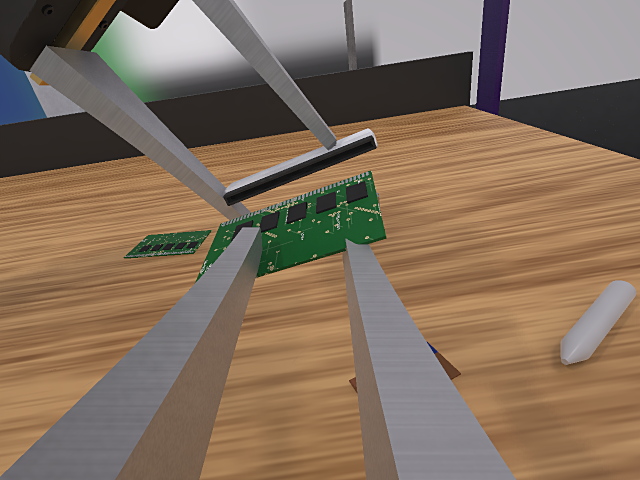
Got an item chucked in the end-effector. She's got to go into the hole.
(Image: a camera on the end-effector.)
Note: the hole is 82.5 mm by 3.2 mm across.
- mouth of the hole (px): [297, 173]
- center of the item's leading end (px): [292, 199]
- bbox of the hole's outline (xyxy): [226, 141, 372, 203]
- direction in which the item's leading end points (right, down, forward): [0.02, -0.60, 0.80]
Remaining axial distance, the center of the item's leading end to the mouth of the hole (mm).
Can't tell exactly from nearly end-on: probably 14 to 34 mm. A side view would help.
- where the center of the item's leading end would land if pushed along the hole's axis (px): [294, 189]
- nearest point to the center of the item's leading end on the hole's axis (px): [294, 181]
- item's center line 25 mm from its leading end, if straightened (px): [287, 217]
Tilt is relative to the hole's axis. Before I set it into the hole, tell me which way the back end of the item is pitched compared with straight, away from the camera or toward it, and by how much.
Away from the camera by 12°
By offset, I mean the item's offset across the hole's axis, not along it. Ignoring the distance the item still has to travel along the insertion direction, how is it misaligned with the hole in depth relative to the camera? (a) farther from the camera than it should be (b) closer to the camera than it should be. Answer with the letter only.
a
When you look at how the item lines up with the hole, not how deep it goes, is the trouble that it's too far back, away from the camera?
Yes
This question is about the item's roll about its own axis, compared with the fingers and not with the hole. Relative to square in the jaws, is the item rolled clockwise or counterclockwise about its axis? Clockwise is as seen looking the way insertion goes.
counterclockwise
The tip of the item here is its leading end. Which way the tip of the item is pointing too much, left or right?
It points too much to the left.
